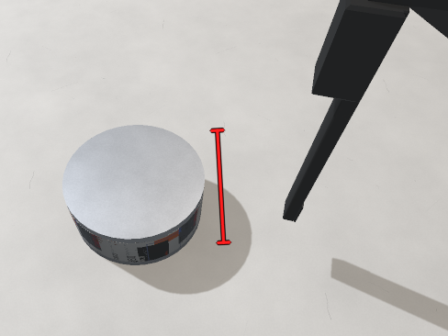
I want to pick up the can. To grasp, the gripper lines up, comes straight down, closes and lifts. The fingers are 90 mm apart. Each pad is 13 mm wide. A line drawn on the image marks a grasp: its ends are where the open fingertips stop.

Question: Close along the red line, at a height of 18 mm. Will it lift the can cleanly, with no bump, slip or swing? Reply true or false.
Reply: false
